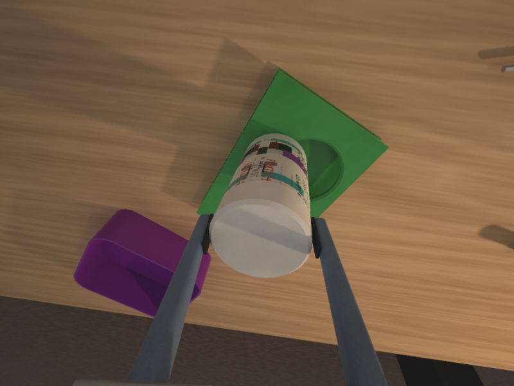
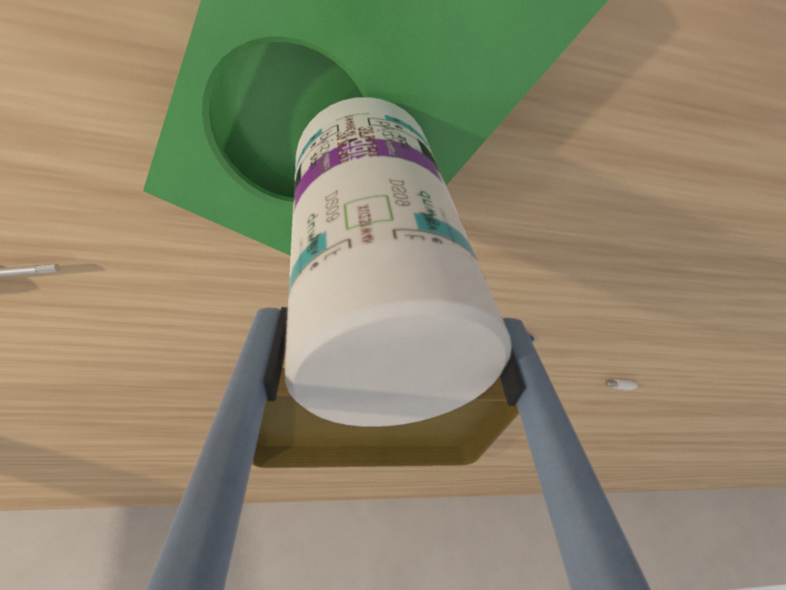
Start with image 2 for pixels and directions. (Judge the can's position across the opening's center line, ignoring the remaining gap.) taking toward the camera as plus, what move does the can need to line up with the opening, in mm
+7.1 mm
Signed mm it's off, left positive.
-29.0 mm
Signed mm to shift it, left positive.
29.0 mm
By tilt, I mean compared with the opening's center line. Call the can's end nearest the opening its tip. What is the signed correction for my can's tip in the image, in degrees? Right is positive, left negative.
3.6°
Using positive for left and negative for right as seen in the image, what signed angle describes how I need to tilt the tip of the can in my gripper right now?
-3.6°
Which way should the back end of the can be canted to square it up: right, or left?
It should be canted left.
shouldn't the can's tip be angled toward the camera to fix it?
no
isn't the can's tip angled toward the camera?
yes
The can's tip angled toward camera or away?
toward
